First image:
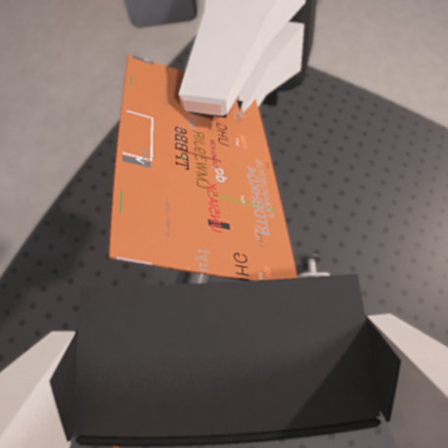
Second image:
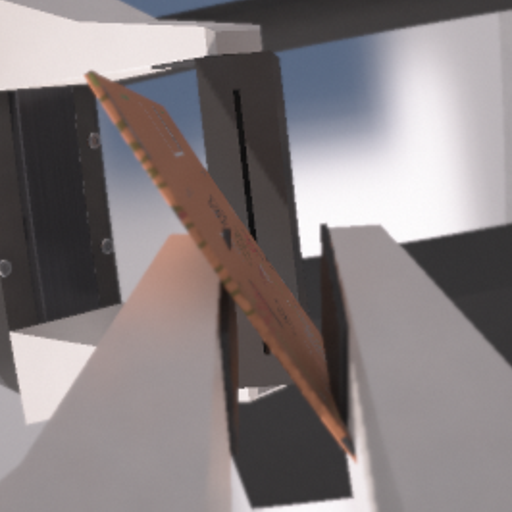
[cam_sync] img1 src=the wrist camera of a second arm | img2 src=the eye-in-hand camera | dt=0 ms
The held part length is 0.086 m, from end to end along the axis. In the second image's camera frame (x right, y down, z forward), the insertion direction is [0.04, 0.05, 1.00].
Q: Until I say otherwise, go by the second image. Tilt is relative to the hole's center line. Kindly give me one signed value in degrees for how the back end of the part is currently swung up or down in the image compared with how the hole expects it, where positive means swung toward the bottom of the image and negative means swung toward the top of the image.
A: -3°
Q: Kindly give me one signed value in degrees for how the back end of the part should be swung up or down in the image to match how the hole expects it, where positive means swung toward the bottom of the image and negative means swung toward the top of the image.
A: +3°
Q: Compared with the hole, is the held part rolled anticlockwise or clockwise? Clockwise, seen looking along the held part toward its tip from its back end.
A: Anticlockwise
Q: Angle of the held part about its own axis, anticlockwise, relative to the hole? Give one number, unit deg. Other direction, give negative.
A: 28
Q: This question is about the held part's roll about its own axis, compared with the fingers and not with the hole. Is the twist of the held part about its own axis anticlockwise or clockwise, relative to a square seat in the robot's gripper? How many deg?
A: Anticlockwise, 31 degrees
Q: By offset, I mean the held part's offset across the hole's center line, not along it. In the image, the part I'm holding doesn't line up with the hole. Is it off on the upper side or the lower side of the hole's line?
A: upper
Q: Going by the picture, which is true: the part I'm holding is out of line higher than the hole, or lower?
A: higher
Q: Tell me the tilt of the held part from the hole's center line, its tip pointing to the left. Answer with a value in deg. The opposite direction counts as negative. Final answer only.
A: 6
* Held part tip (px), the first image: (213, 275)
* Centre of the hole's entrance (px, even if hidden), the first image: (219, 292)
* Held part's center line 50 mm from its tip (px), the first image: (200, 139)
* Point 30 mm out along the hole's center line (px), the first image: (214, 193)
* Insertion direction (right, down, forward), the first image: [0.07, 0.89, -0.46]
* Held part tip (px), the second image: (239, 222)
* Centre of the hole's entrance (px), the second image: (251, 225)
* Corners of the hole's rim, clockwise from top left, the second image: (233, 94), (239, 94), (270, 350), (263, 350)
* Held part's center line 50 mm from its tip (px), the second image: (244, 259)
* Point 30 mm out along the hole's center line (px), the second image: (236, 254)
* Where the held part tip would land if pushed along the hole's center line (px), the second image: (241, 219)
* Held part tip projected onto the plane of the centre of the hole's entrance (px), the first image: (214, 290)
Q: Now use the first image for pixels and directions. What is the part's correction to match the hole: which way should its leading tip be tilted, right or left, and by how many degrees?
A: Left, 3 degrees
